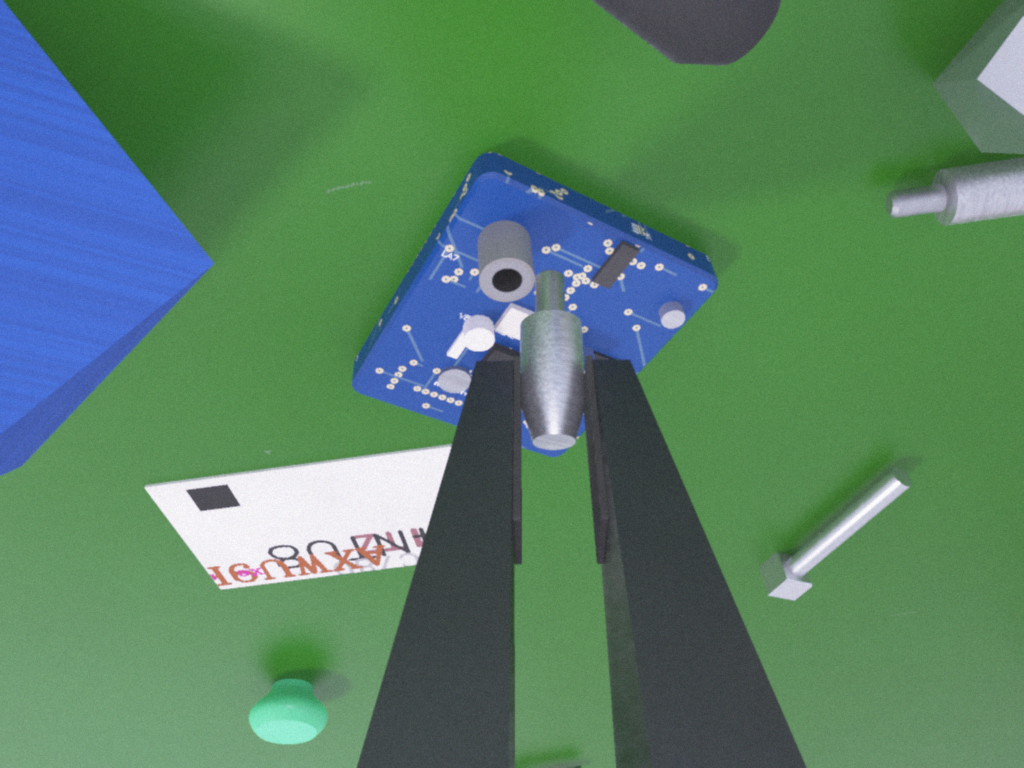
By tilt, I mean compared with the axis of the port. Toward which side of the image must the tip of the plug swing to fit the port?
Left

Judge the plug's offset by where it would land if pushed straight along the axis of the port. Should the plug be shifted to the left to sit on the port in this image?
Yes

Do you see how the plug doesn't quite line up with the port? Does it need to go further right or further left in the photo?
It needs to go further left.

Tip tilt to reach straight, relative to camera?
18° away from the camera.

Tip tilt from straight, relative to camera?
18° toward the camera.

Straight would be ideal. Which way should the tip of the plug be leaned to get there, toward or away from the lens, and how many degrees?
Away from the lens, 18°

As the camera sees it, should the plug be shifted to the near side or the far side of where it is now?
the far side

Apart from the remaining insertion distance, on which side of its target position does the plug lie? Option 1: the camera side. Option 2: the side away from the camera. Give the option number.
1
